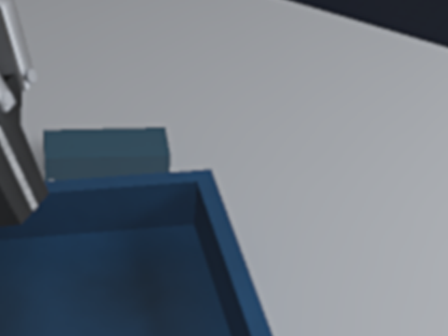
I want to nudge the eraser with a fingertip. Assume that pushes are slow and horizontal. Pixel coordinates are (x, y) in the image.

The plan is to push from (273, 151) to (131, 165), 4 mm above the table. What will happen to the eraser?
It slides, and turns clockwise by about 25° (seen from above).
